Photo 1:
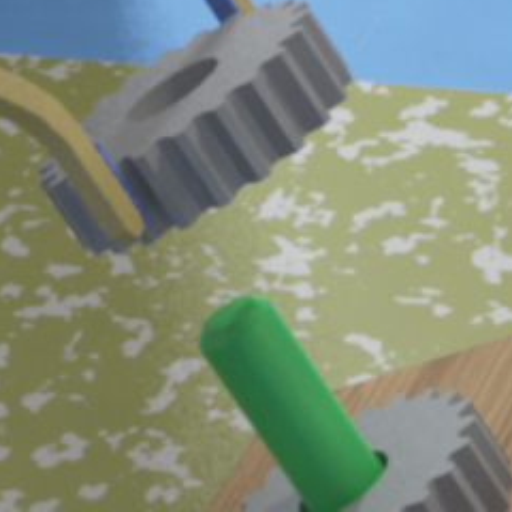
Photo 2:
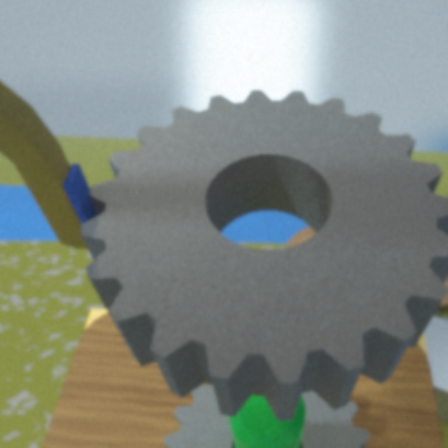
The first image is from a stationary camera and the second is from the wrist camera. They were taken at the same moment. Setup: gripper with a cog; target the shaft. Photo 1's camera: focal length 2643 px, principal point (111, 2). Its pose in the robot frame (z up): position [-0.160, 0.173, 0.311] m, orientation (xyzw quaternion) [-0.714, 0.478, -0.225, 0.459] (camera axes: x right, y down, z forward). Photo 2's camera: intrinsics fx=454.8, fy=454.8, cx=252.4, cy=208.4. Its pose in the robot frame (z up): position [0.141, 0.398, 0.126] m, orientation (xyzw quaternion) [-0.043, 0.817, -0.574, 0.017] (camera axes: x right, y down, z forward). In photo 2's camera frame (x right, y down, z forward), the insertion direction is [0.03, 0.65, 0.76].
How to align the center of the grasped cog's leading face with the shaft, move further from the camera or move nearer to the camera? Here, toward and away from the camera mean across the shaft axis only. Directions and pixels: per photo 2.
nearer
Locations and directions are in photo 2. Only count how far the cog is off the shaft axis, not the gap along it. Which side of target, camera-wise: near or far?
Far.
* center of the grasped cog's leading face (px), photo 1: (216, 157)
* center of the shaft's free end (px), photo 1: (227, 314)
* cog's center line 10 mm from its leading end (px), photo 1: (181, 105)
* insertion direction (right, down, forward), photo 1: [0.55, 0.81, 0.19]
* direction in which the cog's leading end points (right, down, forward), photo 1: [0.55, 0.81, 0.19]
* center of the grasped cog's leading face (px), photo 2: (268, 252)
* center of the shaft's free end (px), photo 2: (266, 406)
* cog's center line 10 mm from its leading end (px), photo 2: (268, 211)
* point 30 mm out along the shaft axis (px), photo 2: (266, 329)
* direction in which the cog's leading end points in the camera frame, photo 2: [0.03, 0.65, 0.76]
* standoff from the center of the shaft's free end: 24.7 mm
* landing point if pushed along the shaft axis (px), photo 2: (268, 324)
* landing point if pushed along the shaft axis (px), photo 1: (302, 285)
